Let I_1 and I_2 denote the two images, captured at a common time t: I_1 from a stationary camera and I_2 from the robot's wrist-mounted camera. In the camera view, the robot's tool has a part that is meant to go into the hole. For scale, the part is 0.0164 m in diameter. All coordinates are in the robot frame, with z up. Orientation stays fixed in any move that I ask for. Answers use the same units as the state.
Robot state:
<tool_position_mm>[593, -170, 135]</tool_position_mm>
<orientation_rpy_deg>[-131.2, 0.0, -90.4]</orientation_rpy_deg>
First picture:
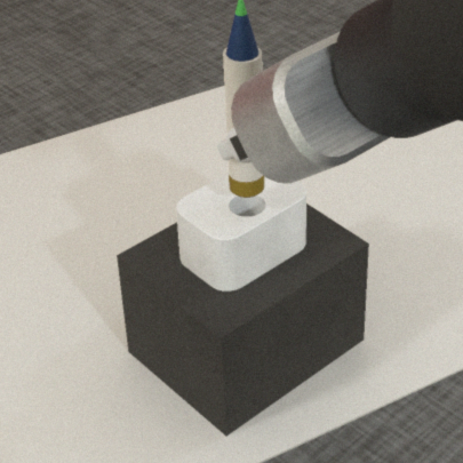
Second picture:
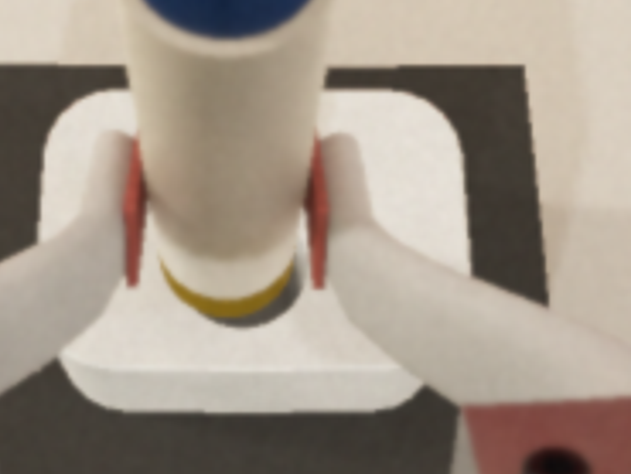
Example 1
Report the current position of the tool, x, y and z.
[593, -170, 135]
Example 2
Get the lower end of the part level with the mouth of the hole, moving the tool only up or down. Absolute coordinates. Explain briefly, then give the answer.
Now at [593, -170, 135]
Move by [0, 0, -13]
x: 593 + 0 = 593
y: -170 + 0 = -170
z: 135 - 13 = 122
So: [593, -170, 122]
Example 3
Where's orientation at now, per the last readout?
[-131.2, 0.0, -90.4]
